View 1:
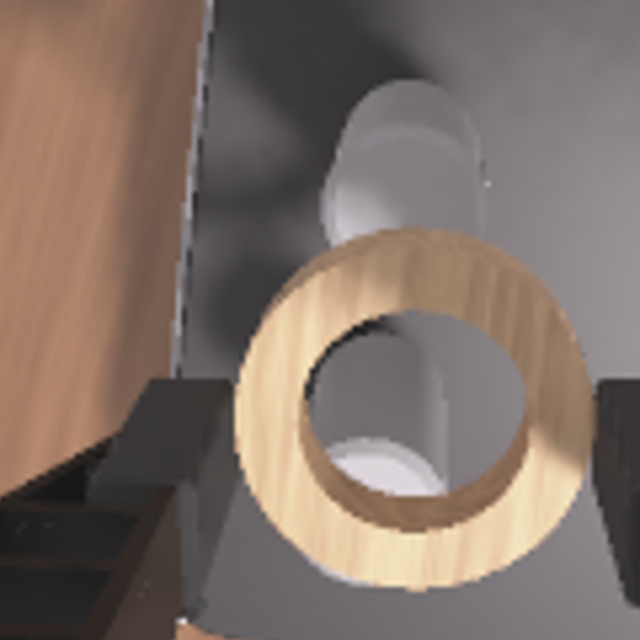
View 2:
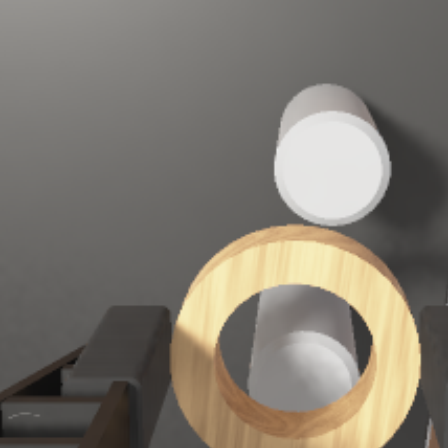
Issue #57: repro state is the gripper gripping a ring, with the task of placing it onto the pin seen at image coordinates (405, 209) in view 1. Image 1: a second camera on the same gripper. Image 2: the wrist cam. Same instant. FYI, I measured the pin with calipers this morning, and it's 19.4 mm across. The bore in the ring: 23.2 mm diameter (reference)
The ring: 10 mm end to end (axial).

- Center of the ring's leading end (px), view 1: (415, 393)
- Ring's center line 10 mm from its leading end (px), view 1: (414, 423)
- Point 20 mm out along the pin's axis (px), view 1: (402, 246)
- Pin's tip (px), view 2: (304, 388)
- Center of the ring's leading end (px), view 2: (295, 339)
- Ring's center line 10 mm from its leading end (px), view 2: (295, 362)
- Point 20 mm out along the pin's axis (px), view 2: (304, 435)
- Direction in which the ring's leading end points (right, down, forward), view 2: [0.00, -0.19, 0.98]
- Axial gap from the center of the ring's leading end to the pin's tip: 0.020 m
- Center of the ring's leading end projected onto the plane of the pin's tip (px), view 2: (296, 300)
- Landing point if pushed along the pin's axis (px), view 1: (416, 340)
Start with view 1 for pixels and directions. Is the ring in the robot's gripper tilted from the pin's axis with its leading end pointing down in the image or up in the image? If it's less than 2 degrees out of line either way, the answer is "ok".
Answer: ok
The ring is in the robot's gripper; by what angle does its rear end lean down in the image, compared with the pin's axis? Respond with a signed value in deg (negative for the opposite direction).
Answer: 0
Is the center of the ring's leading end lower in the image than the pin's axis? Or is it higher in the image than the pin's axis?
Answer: Lower
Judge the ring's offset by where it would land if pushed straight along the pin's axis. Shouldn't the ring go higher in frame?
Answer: Yes
